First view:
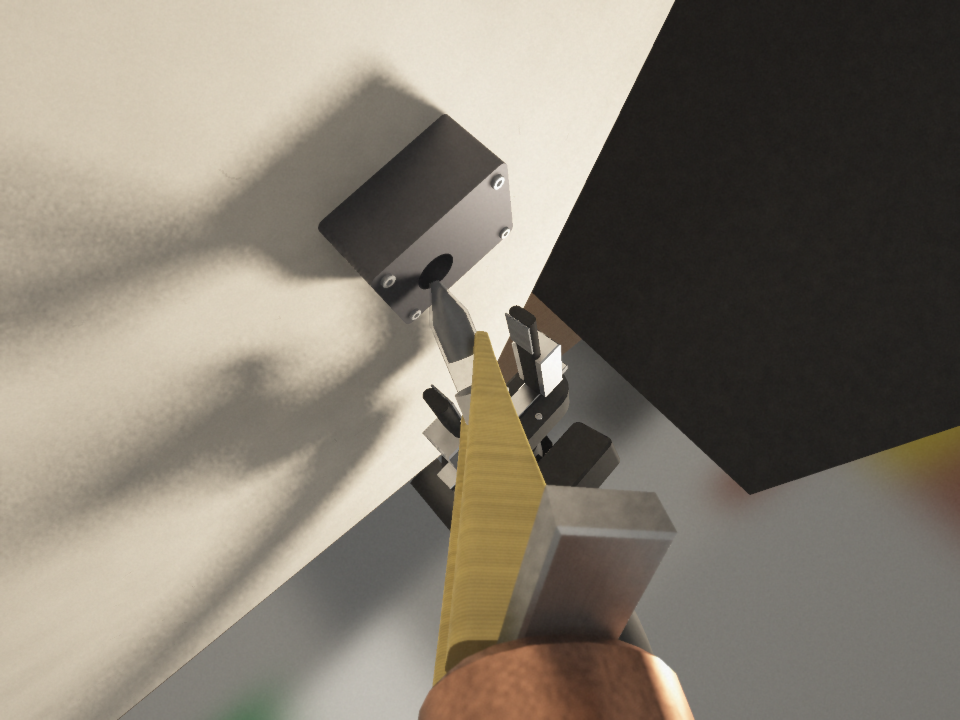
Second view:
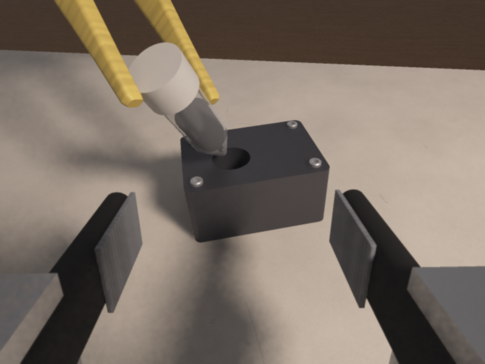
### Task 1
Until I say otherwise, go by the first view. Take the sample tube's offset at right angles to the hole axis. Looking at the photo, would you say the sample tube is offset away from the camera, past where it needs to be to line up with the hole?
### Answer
No
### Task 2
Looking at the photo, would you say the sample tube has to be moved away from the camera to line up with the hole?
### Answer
Yes
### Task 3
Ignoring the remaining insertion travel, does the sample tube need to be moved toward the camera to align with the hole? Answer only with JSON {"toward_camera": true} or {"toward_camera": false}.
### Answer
{"toward_camera": false}
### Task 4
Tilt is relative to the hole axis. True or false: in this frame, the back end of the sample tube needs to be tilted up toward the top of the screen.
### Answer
True
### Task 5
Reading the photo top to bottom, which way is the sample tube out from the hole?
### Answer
Toward the bottom
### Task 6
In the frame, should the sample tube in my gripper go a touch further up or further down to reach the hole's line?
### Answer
up
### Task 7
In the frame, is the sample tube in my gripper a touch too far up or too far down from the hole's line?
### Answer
down
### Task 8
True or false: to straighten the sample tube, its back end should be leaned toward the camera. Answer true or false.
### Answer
true
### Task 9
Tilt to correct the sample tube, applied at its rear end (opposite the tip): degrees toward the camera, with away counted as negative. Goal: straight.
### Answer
20°
